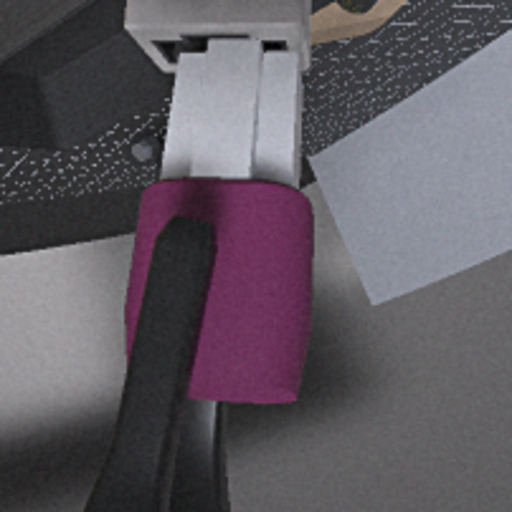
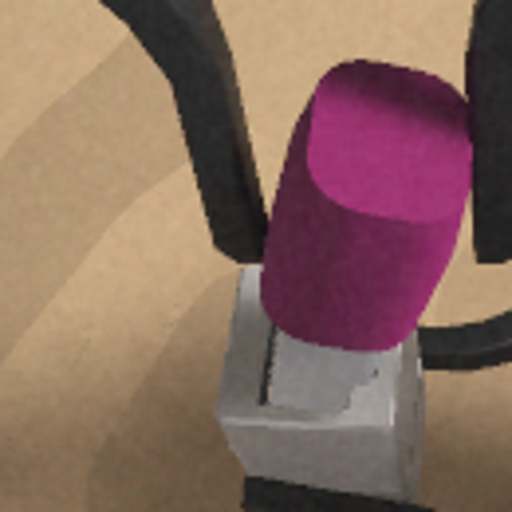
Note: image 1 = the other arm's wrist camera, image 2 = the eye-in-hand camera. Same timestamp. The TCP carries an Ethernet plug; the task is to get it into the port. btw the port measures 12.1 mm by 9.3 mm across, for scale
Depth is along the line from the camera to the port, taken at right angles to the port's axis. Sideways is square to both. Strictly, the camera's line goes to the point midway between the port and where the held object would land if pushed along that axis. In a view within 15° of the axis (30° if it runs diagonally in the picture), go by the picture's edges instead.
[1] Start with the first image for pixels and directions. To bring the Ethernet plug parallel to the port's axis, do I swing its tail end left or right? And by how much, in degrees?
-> Right, 4°
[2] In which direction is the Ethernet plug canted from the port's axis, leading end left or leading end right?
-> Right
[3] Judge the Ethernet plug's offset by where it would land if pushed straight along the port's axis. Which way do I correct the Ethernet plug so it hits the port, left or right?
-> left
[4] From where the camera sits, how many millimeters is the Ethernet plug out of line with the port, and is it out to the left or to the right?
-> 2 mm, to the right
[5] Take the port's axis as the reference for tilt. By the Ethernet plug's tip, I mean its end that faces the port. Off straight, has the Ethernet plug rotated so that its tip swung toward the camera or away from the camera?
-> Away from the camera
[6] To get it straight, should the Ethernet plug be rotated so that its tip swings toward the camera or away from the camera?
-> Toward the camera
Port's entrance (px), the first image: [223, 53]
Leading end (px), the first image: [243, 69]
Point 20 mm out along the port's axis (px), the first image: [217, 249]
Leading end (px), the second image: [309, 353]
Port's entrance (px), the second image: [312, 342]
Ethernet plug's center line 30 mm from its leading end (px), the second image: [385, 156]
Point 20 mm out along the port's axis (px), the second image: [272, 218]
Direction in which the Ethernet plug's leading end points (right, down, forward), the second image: [-0.28, 0.57, 0.77]
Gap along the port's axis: 2 mm
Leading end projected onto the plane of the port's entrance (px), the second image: [312, 362]
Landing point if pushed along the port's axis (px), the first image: [243, 52]
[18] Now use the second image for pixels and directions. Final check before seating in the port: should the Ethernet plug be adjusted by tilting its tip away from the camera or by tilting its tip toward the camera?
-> It should be adjusted by tilting its tip 7° toward the camera.
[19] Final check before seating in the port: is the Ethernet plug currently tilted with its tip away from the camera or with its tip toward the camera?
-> It is tilted with its tip 7° away from the camera.
